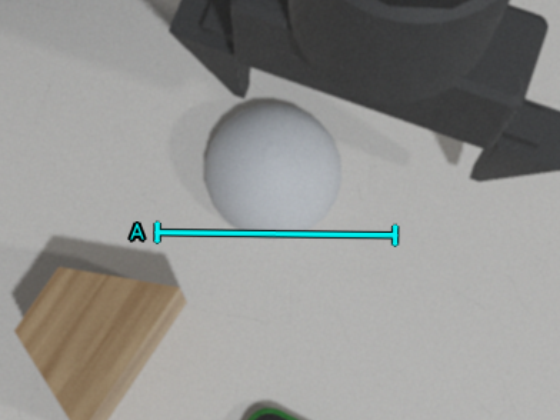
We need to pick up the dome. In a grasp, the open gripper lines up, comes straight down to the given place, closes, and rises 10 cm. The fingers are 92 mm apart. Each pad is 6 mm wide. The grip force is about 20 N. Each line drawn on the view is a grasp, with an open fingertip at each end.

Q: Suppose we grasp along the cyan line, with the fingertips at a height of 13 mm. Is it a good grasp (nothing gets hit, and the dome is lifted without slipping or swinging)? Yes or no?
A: No
